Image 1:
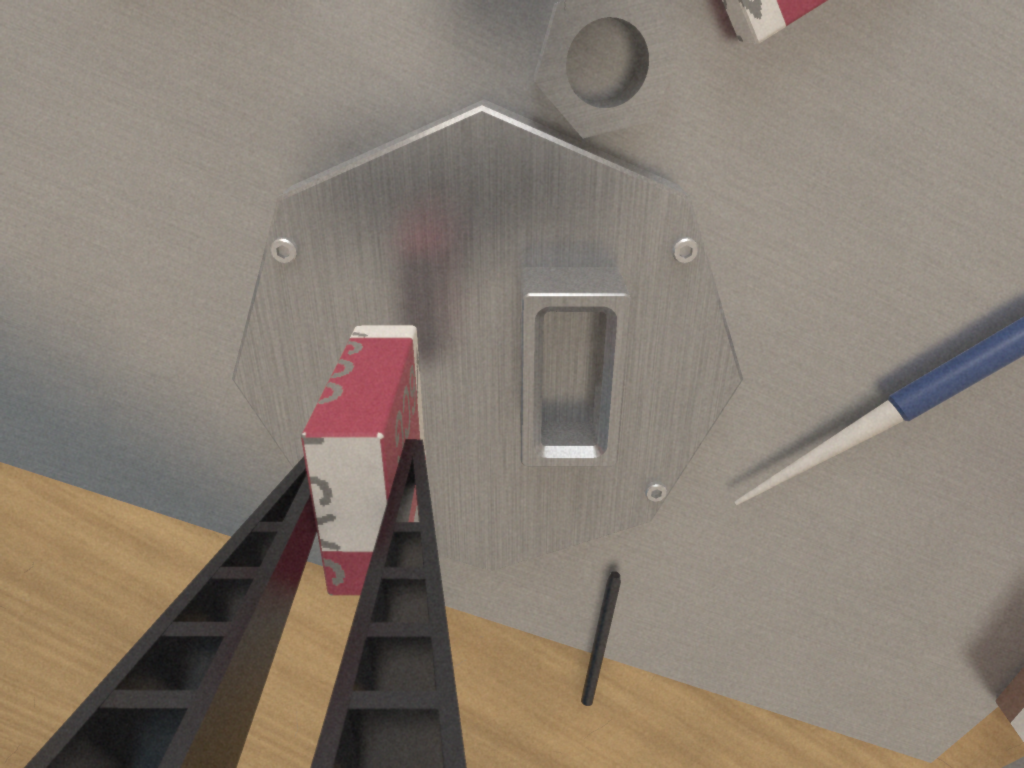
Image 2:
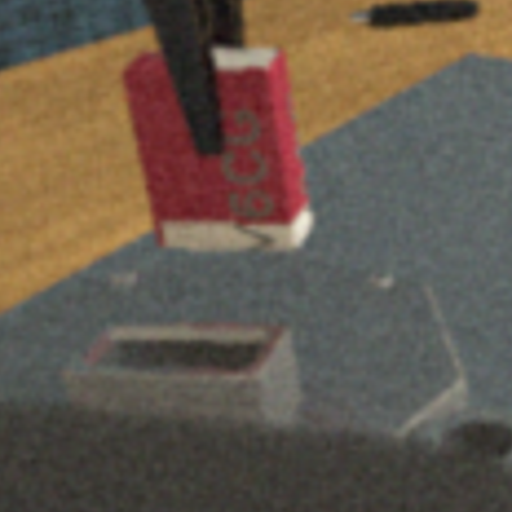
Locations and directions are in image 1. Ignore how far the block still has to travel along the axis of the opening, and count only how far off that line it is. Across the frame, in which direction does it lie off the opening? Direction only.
left
